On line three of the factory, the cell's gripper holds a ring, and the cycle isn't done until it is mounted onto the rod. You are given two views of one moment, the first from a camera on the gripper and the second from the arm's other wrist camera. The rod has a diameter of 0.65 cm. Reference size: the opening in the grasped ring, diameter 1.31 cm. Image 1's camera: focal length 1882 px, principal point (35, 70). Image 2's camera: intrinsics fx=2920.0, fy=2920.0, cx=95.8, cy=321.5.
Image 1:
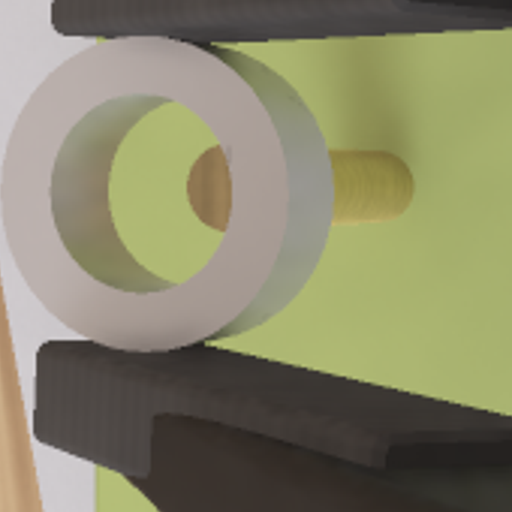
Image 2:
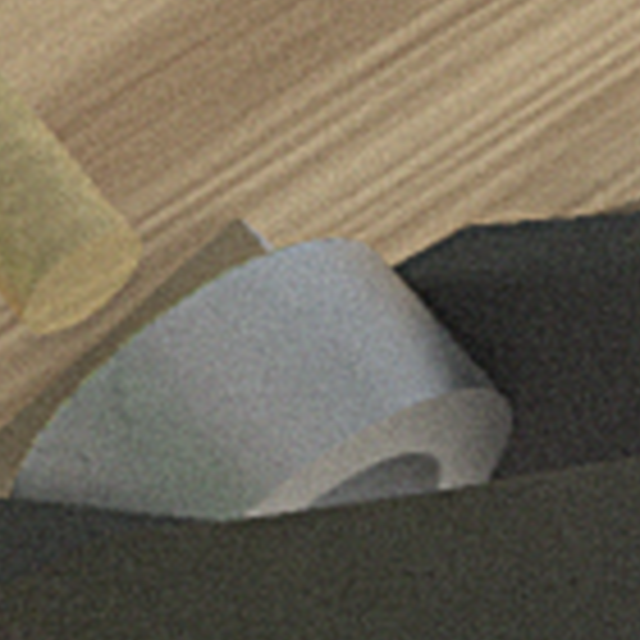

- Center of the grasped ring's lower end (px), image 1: (193, 191)
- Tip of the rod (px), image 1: (227, 187)
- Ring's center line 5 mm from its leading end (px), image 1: (164, 192)
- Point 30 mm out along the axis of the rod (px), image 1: (42, 189)
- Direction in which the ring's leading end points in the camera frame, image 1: [0.46, 0.05, 0.89]
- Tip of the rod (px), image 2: (82, 282)
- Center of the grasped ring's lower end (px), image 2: (194, 402)
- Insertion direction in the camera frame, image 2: [-0.57, -0.71, 0.41]
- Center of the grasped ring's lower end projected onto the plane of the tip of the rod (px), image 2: (88, 272)
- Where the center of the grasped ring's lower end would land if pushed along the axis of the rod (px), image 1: (236, 191)

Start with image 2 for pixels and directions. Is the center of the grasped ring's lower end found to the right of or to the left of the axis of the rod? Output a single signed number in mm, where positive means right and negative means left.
0.5

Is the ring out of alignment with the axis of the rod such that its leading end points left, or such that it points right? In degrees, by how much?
0 degrees

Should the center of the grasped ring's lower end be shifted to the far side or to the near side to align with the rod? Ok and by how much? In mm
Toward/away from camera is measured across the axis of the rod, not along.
Far side, 0.5 mm

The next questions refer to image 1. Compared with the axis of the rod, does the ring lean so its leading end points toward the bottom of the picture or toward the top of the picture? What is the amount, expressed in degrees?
0 degrees
